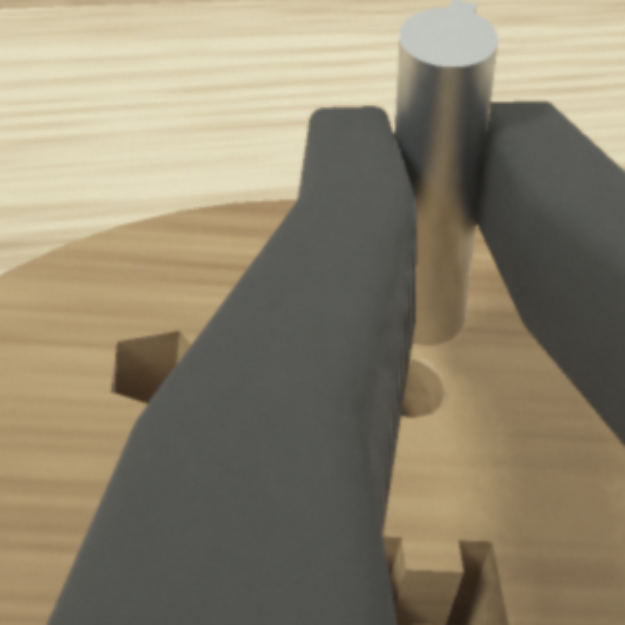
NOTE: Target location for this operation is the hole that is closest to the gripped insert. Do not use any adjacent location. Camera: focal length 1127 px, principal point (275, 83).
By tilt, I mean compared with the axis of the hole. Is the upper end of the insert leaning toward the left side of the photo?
Yes
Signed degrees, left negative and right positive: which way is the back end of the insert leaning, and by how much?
-6°
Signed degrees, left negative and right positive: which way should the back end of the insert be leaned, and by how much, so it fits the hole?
+6°
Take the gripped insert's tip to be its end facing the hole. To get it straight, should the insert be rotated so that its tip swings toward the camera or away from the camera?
Toward the camera
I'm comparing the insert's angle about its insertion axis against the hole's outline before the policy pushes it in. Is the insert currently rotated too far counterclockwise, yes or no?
No.
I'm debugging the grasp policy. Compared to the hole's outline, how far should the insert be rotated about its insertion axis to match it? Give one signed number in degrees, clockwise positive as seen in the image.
-23°
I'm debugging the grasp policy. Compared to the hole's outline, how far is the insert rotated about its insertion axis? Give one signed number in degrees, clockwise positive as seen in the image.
23°
